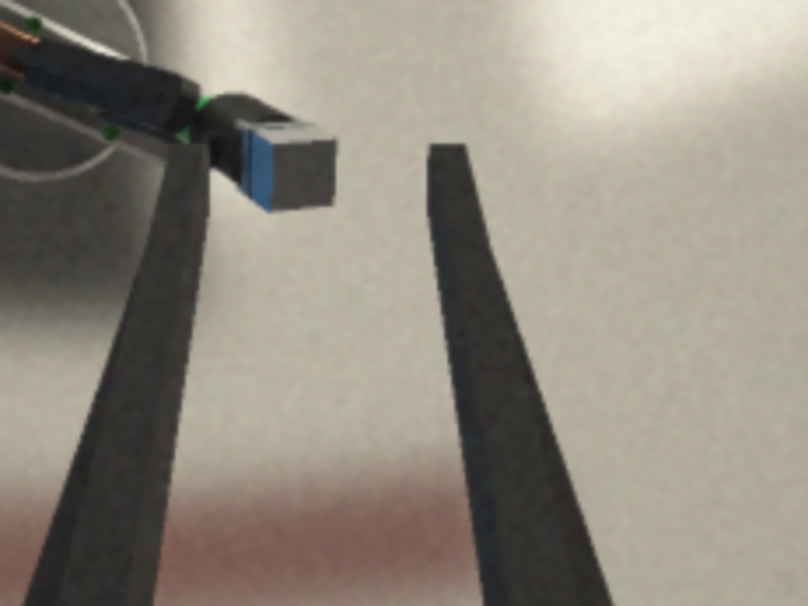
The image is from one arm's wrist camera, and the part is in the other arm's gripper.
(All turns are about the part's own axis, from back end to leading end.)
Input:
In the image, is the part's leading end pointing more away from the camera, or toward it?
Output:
Toward

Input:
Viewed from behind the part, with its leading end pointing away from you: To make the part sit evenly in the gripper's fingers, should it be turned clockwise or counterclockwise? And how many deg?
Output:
Counterclockwise, 28 degrees
